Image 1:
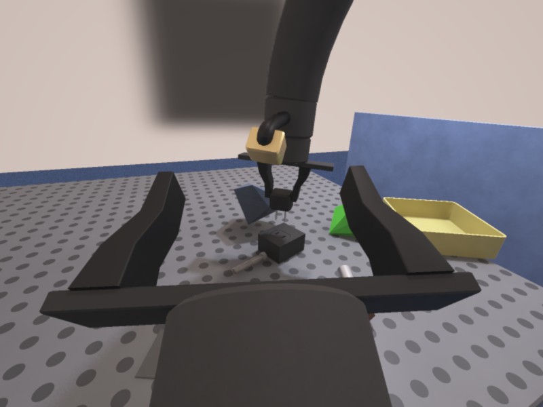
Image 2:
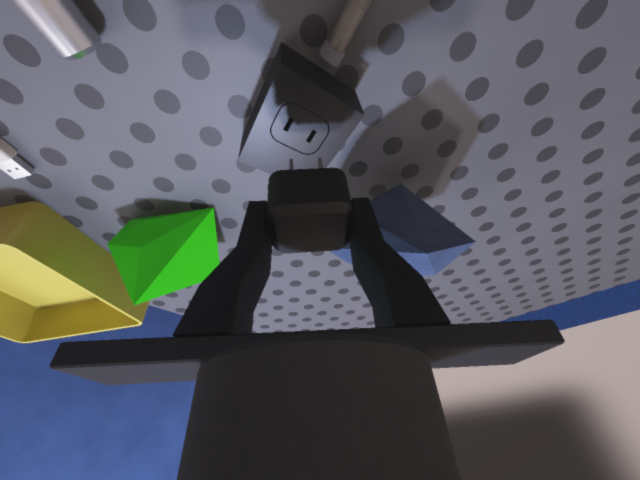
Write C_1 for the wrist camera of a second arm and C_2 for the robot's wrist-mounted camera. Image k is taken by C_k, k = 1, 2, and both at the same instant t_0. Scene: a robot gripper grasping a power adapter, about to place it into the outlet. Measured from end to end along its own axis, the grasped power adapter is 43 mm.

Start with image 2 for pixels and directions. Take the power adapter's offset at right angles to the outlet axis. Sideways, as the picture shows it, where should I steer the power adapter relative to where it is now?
Further left
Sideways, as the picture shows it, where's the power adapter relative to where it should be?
Too far right
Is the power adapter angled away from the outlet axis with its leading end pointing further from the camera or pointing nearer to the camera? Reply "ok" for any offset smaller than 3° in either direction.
ok
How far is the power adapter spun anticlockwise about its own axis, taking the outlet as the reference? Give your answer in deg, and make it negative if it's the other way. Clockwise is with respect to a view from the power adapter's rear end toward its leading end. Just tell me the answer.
+31
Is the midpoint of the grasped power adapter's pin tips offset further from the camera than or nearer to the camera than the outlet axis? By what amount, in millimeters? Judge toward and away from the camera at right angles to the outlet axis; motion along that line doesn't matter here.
3.7 mm further
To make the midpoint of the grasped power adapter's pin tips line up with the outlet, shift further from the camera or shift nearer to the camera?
nearer
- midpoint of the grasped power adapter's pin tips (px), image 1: (280, 219)
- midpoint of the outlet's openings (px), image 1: (280, 234)
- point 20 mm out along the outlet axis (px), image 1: (281, 222)
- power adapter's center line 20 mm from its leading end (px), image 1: (281, 206)
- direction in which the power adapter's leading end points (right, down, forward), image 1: [-0.03, 0.91, 0.41]
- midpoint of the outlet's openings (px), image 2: (300, 130)
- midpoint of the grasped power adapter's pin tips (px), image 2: (305, 163)
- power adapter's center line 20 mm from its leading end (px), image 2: (307, 192)
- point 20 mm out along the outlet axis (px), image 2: (301, 154)
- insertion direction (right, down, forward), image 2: [-0.08, -0.77, 0.63]
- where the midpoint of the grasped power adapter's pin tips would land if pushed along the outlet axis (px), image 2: (303, 137)
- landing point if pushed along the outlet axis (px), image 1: (279, 233)
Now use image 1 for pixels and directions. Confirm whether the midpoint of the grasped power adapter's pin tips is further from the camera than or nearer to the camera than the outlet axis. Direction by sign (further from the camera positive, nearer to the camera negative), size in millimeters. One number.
+3.9
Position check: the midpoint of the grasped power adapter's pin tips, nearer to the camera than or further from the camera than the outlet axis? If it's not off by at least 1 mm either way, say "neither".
further
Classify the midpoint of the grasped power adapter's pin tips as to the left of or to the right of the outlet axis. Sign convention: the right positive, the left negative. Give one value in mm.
-0.8
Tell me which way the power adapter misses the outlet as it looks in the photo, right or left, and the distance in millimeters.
Left, 0.8 millimeters
